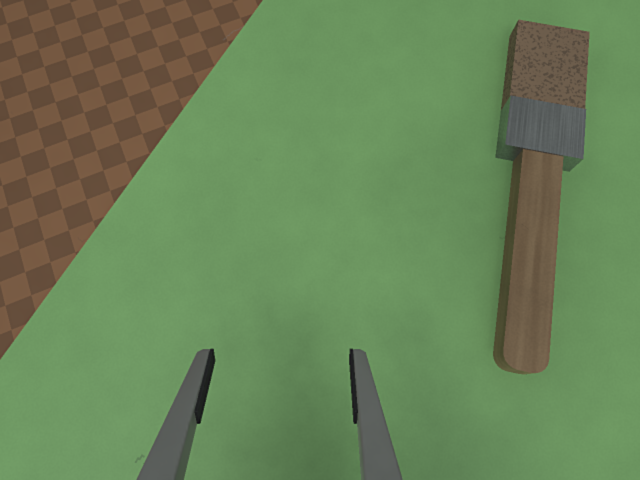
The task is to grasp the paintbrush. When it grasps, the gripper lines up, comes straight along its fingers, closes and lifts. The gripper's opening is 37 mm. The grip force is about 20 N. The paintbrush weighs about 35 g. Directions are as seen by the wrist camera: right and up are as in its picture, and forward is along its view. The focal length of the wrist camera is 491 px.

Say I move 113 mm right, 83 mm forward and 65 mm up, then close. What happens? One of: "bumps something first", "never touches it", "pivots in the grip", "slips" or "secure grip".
secure grip

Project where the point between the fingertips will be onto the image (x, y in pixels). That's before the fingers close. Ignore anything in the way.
(550, 164)

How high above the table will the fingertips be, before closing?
12 mm

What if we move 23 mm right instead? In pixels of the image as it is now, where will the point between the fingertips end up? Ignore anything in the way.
(364, 354)

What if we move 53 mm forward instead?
(292, 322)

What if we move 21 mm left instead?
(206, 354)

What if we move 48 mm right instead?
(457, 354)

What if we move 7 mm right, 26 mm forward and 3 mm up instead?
(309, 326)

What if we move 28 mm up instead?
(282, 250)

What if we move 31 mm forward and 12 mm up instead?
(289, 298)
